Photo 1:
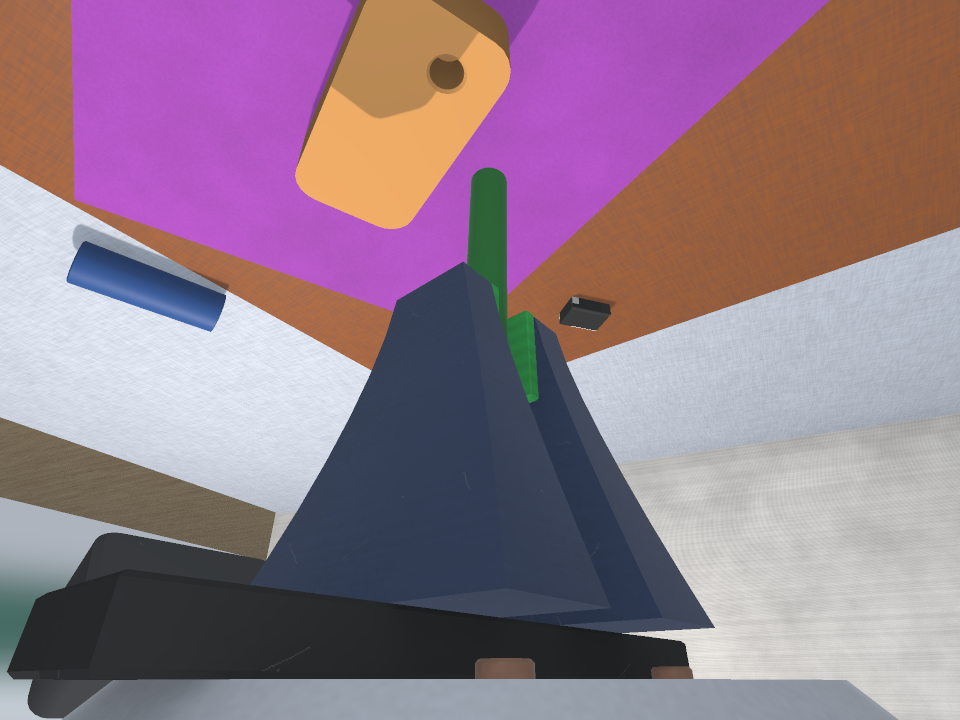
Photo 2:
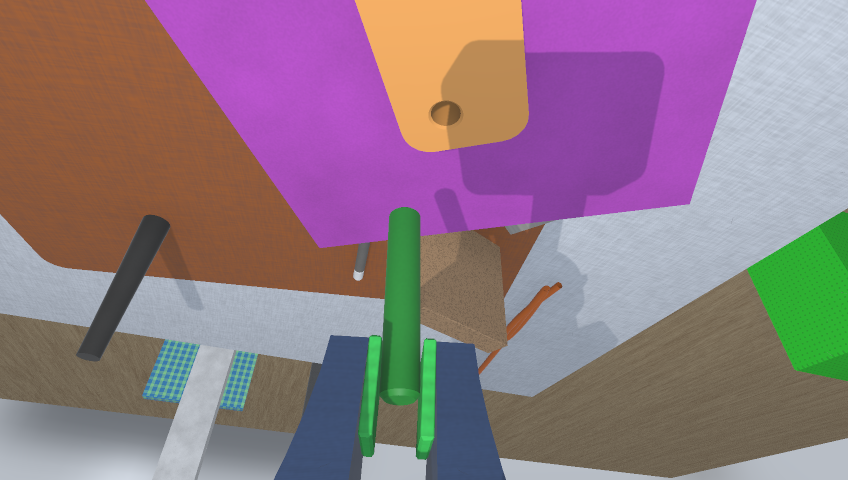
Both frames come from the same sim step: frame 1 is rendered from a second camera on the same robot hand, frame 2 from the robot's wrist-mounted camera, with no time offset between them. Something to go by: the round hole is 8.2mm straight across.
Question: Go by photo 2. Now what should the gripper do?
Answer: Swing the gripped rod's rear end 2° left, pivoting on its tip. Move the gripped rod 9.2 mm right and 4.7 mm to the near side. Then slide it straight in.

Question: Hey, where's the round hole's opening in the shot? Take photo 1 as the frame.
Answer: (446, 74)

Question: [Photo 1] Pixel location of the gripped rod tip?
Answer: (488, 180)

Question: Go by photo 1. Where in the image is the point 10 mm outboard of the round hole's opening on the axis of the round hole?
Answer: (445, 100)

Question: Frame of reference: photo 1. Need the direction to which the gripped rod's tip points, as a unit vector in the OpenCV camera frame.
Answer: [0.02, -0.84, 0.55]

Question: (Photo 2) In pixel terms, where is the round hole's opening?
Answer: (445, 115)

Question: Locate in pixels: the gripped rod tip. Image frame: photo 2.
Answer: (404, 214)

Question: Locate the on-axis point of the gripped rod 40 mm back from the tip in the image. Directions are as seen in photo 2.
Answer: (400, 379)

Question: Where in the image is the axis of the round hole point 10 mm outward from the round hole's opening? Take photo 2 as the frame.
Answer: (445, 139)

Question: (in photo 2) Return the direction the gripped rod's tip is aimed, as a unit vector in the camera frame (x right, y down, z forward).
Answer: [-0.01, -0.80, 0.61]

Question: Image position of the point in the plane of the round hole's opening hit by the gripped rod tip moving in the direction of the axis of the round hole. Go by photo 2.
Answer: (411, 127)

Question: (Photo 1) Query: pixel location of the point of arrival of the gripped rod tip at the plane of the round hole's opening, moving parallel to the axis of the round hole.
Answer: (487, 89)

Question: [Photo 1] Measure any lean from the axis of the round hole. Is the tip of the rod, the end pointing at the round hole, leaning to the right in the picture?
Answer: Yes

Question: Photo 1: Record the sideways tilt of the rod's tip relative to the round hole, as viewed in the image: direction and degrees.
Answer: Right, 2°

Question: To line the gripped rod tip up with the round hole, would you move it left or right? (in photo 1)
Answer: Left

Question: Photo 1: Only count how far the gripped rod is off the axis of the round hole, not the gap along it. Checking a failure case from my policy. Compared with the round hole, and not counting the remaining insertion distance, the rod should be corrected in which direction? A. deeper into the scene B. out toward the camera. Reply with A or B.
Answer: B
